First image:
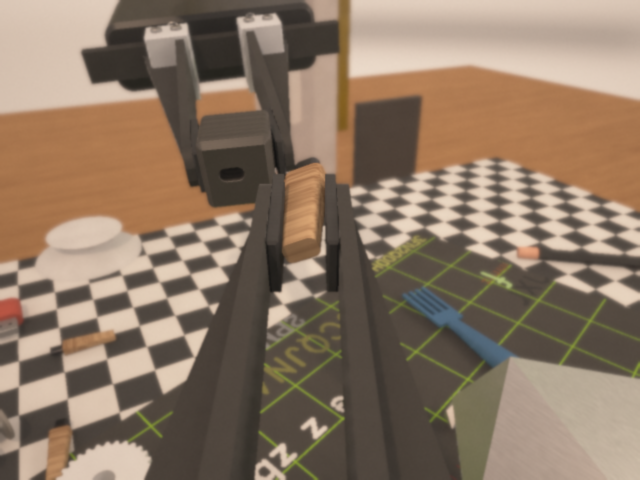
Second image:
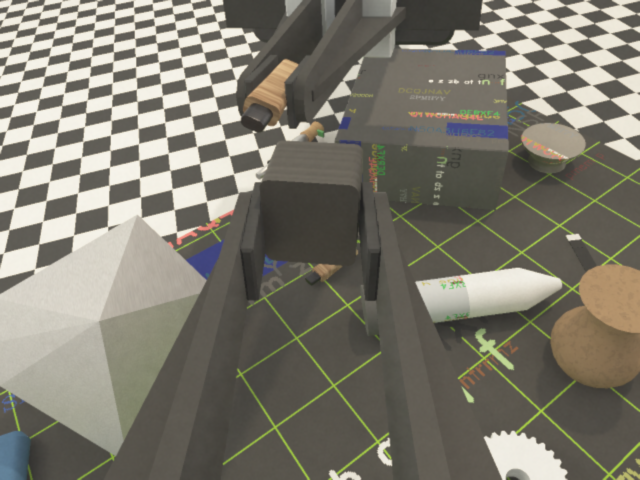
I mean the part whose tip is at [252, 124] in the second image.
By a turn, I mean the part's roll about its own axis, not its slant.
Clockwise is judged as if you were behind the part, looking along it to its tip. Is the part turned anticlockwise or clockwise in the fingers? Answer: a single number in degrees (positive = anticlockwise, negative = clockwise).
22.4
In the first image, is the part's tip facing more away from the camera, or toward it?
away
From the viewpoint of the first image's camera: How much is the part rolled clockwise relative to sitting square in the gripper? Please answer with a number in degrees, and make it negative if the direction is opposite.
-22.4
